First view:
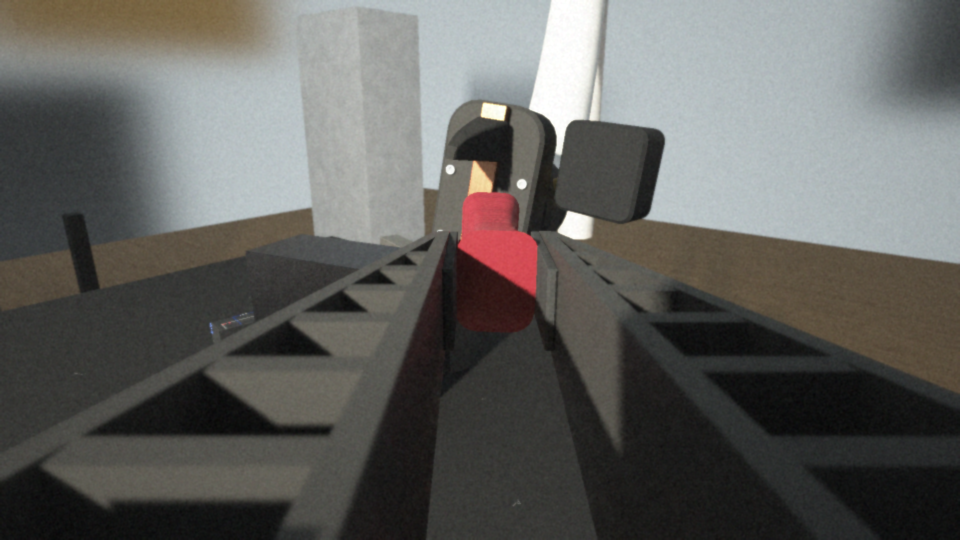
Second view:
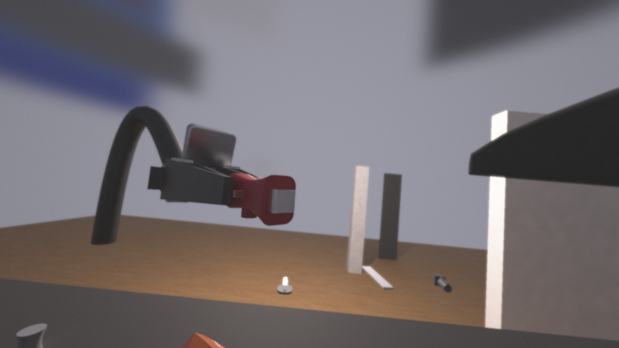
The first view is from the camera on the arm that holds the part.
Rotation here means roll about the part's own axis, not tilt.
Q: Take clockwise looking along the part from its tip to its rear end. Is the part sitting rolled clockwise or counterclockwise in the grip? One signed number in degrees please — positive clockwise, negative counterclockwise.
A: -2
